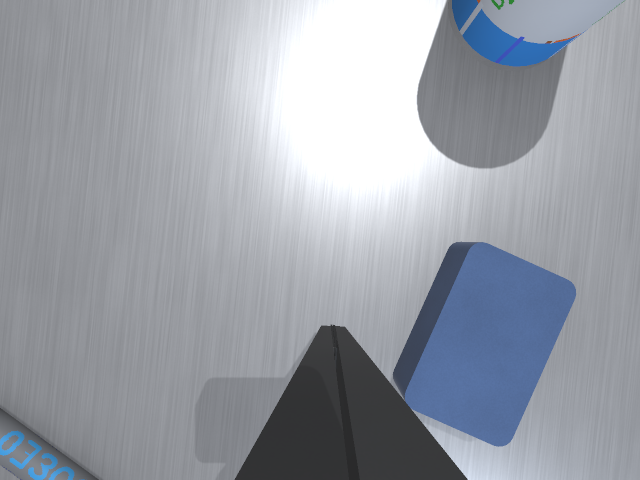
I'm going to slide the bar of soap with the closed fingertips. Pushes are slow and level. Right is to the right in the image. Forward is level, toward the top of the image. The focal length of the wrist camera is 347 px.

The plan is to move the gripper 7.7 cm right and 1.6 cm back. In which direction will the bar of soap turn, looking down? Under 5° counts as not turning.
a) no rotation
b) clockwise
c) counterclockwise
c

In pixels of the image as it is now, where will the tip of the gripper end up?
(493, 369)

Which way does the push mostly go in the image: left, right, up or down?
right

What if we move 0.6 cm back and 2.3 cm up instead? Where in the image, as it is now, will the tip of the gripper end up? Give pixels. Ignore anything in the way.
(334, 367)

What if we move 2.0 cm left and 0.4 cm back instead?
(289, 344)

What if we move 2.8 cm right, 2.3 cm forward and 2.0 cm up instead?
(402, 294)

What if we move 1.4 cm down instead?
(330, 328)

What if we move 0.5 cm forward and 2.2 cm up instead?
(334, 339)
